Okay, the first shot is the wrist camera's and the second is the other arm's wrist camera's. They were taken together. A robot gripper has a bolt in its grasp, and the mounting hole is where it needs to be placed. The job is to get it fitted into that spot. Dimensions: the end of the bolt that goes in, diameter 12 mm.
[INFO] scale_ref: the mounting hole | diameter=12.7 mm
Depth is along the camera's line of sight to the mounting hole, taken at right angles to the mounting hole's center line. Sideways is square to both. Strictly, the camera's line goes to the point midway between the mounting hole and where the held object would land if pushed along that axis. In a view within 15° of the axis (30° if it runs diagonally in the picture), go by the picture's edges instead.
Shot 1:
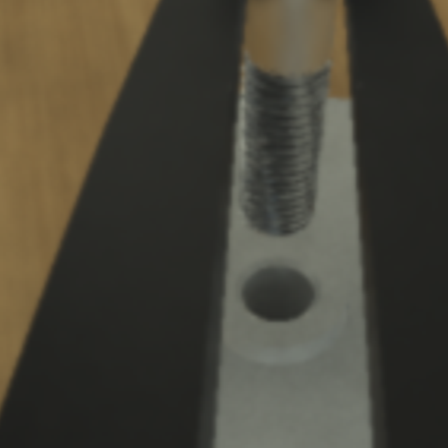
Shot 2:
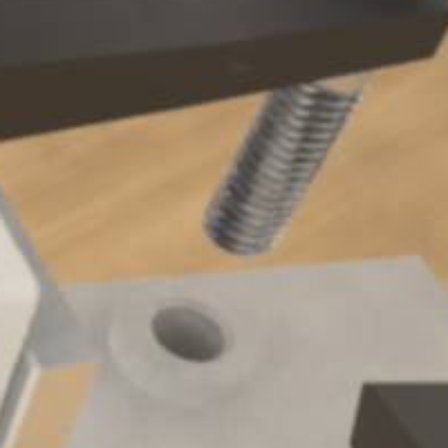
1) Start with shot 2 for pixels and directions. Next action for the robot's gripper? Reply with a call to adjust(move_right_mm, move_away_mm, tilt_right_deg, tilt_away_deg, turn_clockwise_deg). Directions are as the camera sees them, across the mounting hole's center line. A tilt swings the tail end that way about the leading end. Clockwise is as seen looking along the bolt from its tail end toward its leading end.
adjust(0.3, -0.1, -2, 2, 0)
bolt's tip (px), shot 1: (276, 210)
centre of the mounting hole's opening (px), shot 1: (278, 290)
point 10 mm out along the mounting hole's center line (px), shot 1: (278, 256)
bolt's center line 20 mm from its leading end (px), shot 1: (283, 121)
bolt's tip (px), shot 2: (236, 232)
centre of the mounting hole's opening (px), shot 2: (190, 329)
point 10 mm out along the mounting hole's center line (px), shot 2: (211, 288)
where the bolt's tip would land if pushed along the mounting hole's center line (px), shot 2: (189, 328)
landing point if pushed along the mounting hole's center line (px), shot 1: (276, 290)

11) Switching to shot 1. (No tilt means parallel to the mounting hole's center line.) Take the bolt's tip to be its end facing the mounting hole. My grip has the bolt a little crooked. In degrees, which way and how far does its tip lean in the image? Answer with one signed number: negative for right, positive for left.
3°

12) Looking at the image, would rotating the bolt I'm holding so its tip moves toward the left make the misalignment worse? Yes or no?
Yes
